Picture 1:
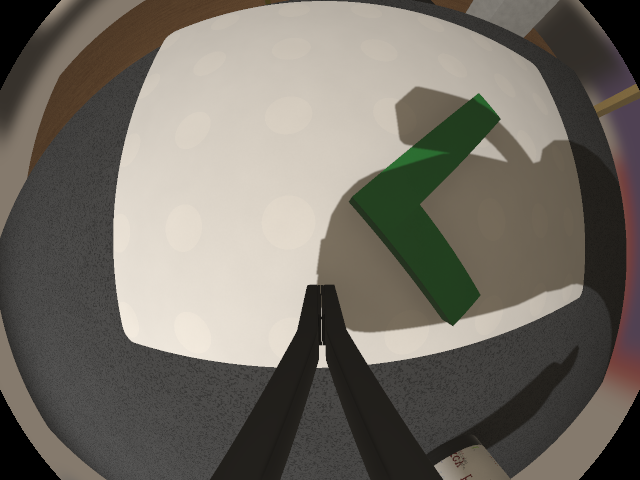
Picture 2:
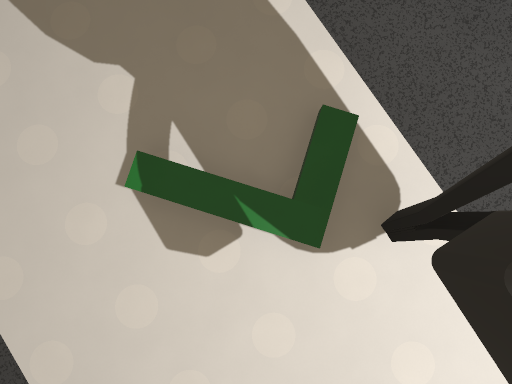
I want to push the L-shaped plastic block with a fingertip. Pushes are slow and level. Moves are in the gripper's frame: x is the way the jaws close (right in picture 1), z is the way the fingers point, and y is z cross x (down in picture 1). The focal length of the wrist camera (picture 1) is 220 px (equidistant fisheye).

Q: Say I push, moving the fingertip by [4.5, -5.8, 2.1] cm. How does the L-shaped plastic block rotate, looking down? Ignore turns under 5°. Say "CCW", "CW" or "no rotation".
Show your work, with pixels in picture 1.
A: The push goes from [321, 300] to [410, 165].
In picture 1, it goes mostly up.
The center of mass is at [442, 185].
The push's line passes left of the center of mass.
Pushing up, left of the center of mass, turns it clockwise.
Answer: CW

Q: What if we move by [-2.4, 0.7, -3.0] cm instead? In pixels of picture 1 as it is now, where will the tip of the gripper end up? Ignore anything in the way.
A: [255, 360]
